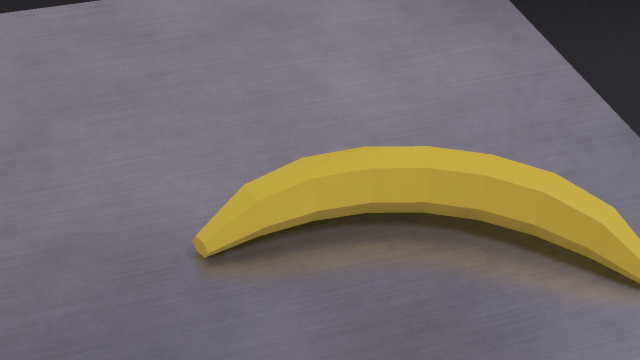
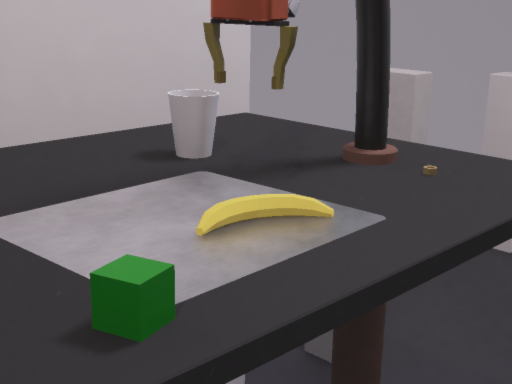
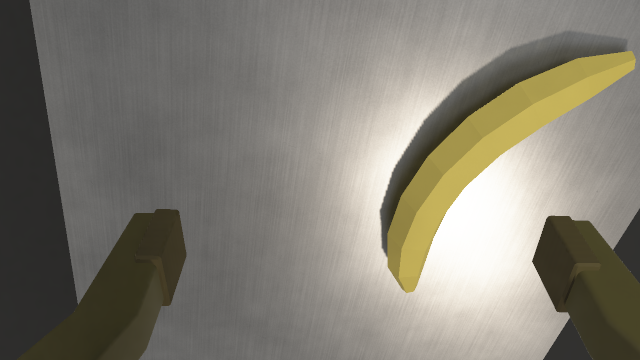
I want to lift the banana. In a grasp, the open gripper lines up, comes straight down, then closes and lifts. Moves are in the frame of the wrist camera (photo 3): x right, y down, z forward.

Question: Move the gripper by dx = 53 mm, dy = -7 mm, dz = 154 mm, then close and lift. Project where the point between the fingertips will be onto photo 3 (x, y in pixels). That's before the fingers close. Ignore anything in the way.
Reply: (438, 191)

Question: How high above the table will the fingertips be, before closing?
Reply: 16 mm

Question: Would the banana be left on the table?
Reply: Yes

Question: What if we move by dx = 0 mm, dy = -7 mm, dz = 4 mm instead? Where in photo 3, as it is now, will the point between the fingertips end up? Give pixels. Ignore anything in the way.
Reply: (359, 203)

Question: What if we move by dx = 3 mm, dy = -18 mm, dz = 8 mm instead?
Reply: (371, 158)

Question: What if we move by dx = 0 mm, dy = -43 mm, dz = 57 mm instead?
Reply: (347, 89)

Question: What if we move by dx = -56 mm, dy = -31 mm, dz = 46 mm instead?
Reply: (173, 121)

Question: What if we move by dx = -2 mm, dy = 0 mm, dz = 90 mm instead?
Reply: (337, 211)

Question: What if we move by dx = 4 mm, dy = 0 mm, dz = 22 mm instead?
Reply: (368, 227)

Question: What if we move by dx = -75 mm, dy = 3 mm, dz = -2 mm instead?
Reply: (23, 251)
